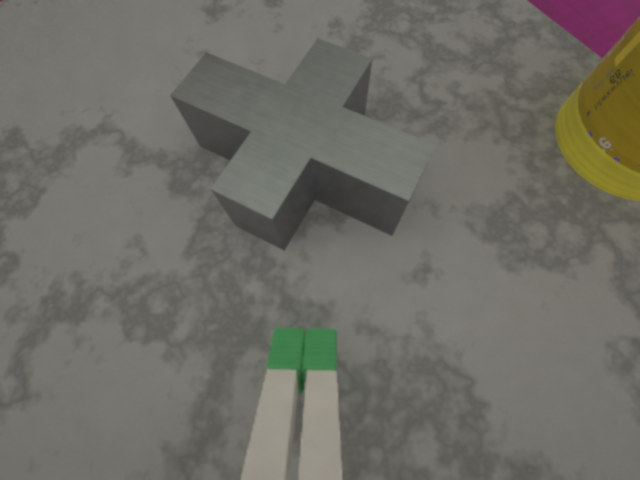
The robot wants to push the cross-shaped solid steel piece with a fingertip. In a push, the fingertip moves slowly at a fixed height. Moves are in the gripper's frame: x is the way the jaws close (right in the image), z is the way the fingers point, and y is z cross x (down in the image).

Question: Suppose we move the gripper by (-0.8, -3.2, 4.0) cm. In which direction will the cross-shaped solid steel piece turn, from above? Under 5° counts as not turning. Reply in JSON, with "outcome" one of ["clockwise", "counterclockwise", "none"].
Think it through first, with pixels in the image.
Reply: The push goes from (305, 342) to (289, 198).
In the image, it goes mostly up.
The center of mass is at (300, 145). Projected to the push's height, it's at (301, 149).
The push's line passes left of the center of mass.
Pushing up, left of the center of mass, turns it clockwise.
Answer: {"outcome": "clockwise"}

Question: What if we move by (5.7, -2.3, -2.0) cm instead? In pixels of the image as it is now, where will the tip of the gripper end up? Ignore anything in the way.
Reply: (542, 344)
